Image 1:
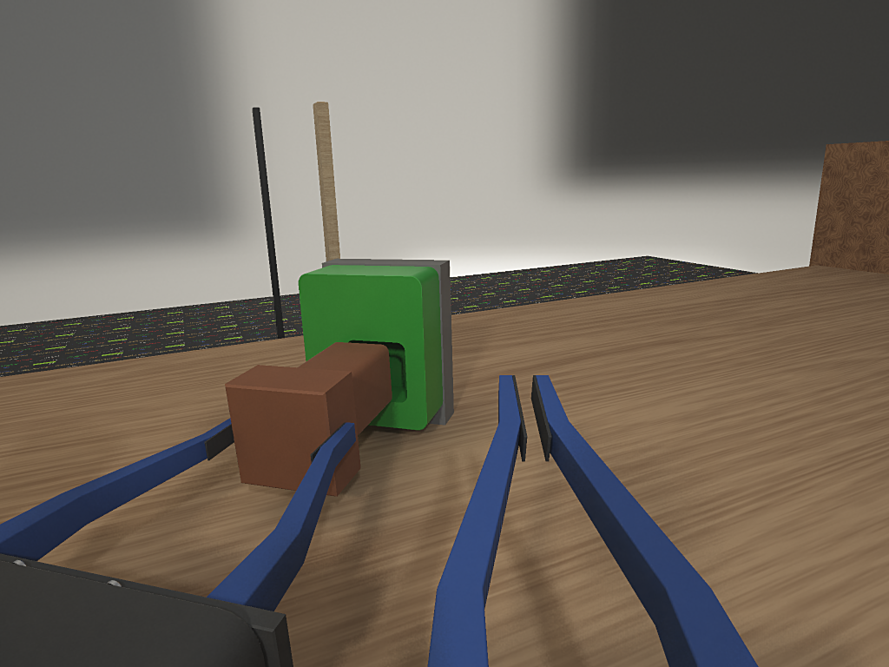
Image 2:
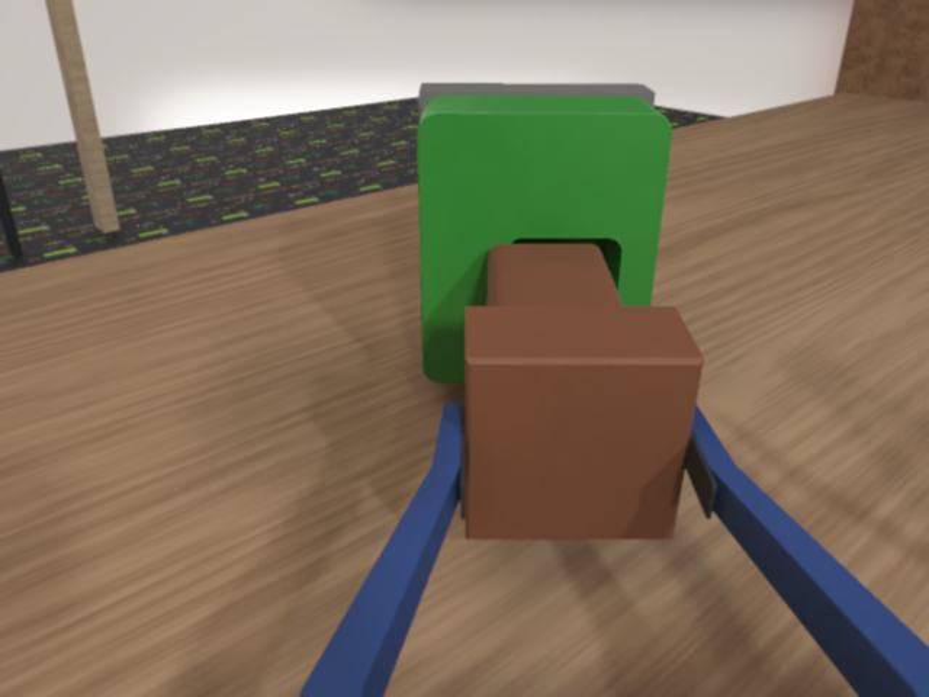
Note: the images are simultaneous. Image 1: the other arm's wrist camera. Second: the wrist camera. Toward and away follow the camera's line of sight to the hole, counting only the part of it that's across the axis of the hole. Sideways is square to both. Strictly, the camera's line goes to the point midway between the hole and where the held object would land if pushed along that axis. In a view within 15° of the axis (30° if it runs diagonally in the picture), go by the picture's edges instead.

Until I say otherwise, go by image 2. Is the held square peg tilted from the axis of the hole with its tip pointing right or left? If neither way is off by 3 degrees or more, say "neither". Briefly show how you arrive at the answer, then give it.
Tip at (542, 294)
50 mm back along its center line: (558, 371)
If it were straight, that would be at (559, 366)
The difference has a component of 1.8 px left
At about 3.73 px/mm, that's 1.8 / 3.73 = 0.5 mm
Its back end leans asin(0.5 / 50) = 1° that way, so its tip points right
Answer: neither
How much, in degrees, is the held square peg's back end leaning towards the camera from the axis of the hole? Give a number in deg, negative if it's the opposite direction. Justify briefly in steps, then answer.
Tip at (542, 294)
50 mm back along its center line: (558, 371)
If it were straight, that would be at (559, 366)
The difference has a component of 4.1 px away from the camera
At about 3.24 px/mm, that's 4.1 / 3.24 = 1.3 mm
Its back end leans asin(1.3 / 50) = 1° that way, so its tip points towards the camera
Answer: -1
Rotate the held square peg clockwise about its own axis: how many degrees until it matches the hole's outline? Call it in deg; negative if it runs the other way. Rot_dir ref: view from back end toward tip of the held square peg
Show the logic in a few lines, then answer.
Across its tip, its midline runs from (490, 294) to (593, 294)
Matched to the hole, that would run from (490, 294) to (593, 294)
So it's rolled about 0°
Answer: 0
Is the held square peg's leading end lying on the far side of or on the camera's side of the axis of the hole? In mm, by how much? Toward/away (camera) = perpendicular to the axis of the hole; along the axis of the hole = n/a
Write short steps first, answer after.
Image 2: tip at (542, 294), hole at (561, 291)
Image 1: tip at (362, 371), hole at (376, 371)
Let g be the gap along the axis, d the offset away from image 2's camera, and s the offset to the right in image 2
s ≈ -6.5 mm
In image 2 it looks -1.0 mm out along the axis: 0.4 g + 0.91 d + 0.03 s = -1.0
In image 1 it looks -5.0 mm across the axis (down is positive): 0.92 d + 0.39 s = -5.0
Solving: g = 4.1 mm, d = -2.7 mm
Answer: Camera's side, 2.7 mm
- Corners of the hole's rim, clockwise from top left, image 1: (345, 339), (404, 343), (407, 403), (350, 398)
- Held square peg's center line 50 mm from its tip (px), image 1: (321, 406)
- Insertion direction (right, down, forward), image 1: [0.29, -0.26, 0.92]
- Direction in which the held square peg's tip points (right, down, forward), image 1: [0.29, -0.29, 0.91]
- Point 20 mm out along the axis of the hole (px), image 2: (569, 316)
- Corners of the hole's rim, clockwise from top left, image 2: (507, 237), (623, 238), (612, 341), (504, 341)
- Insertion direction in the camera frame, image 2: [0.00, -0.45, 0.89]
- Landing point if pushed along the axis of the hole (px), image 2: (541, 289)
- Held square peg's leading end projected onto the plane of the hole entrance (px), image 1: (365, 369)
